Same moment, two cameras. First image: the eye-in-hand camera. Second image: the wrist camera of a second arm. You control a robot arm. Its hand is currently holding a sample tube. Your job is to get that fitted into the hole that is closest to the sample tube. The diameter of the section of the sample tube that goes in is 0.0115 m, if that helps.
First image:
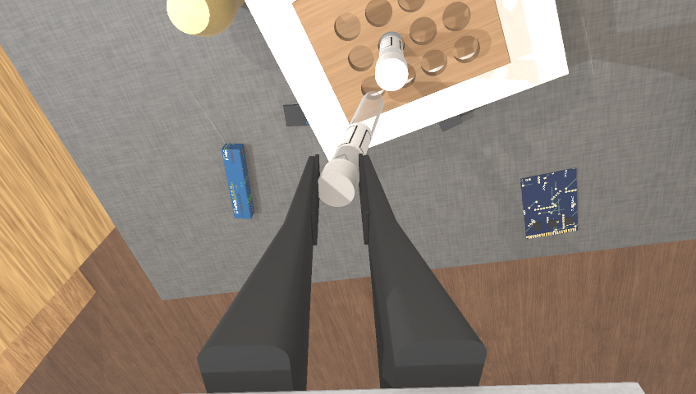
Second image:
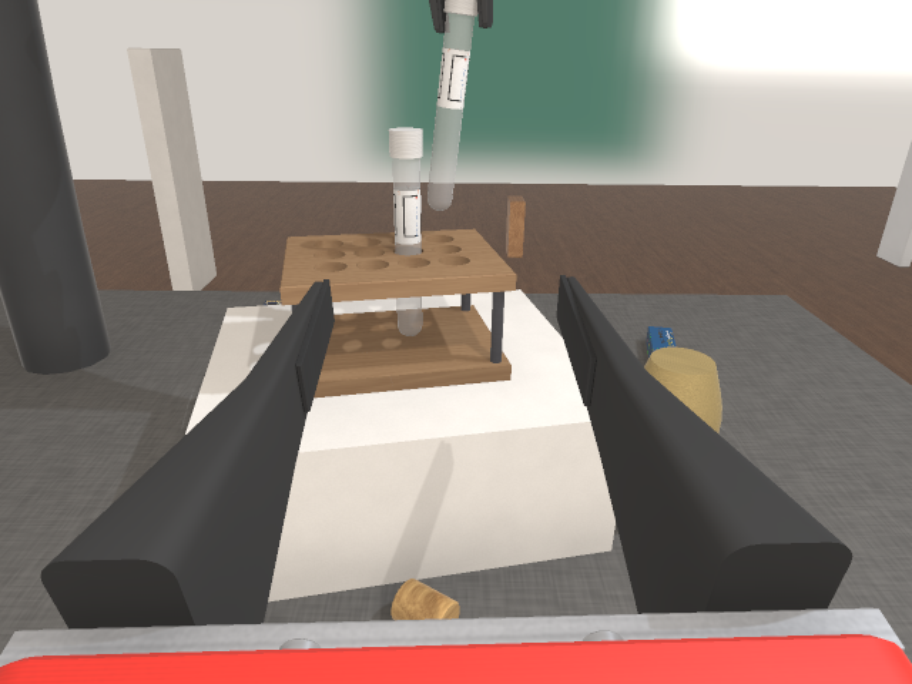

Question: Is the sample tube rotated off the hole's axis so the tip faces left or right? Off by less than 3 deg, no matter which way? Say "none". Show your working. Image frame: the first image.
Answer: Tip at (374, 99)
50 mm back along its center line: (356, 139)
If it were straight, that would be at (370, 139)
The difference has a component of 13.6 px left
At about 2.35 px/mm, that's 13.6 / 2.35 = 5.8 mm
Its tail end leans asin(5.8 / 50) = 7° that way, so its tip points right
=> right

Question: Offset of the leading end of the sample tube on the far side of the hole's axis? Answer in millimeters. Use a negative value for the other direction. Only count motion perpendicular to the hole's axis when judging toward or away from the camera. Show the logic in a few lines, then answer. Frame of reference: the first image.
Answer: The first image: tip at (374, 99), hole at (373, 87)
The second image: tip at (438, 210), hole at (439, 238)
Let g be the gap along the axis, d the offset away from the first image's camera, and s the offset to the right in the first image
s ≈ 1.0 mm
In the first image it looks 5.6 mm out along the axis: 0.32 g + 0.95 d - 0.01 s = 5.6
In the second image it looks 13.1 mm out along the axis: 0.96 g + 0.25 d + 0.08 s = 13.1
Solving: g = 13.2 mm, d = 1.5 mm
=> 1.5
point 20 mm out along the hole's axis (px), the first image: (372, 100)
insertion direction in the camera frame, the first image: [0.09, -0.54, 0.84]
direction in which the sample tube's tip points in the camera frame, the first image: [0.20, -0.53, 0.82]
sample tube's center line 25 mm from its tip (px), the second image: (444, 155)
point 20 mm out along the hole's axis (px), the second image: (439, 196)
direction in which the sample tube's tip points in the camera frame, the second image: [-0.12, 0.89, 0.44]
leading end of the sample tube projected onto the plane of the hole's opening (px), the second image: (438, 237)
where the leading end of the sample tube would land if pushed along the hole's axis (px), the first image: (375, 90)

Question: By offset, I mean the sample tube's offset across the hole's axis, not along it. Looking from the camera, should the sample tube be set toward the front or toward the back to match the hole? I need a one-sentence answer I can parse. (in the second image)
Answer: It should be set toward the front.
